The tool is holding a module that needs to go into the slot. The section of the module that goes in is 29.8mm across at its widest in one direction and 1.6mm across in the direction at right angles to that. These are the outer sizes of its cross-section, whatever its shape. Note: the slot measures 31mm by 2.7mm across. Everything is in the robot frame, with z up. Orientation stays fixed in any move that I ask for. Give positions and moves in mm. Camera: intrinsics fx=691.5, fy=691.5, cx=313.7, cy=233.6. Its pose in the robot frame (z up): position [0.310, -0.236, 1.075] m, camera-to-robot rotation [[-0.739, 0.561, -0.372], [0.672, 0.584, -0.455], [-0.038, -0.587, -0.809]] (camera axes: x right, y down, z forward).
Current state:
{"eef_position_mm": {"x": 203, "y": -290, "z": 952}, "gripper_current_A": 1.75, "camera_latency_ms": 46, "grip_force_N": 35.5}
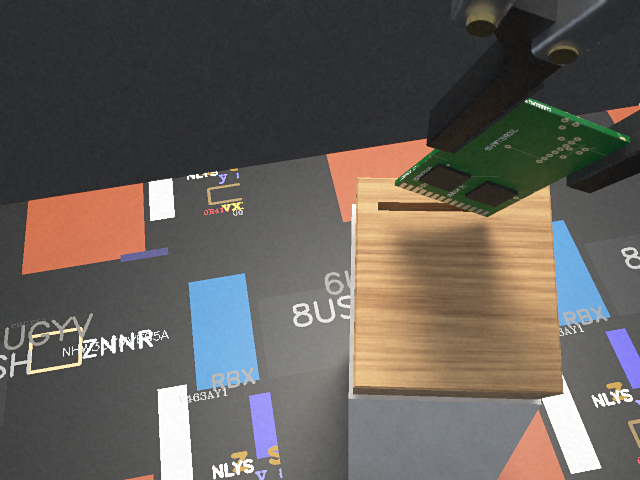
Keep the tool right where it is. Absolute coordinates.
{"x": 203, "y": -290, "z": 952}

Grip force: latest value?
35.5 N

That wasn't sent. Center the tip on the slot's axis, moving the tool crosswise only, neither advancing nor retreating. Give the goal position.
{"x": 205, "y": -292, "z": 952}
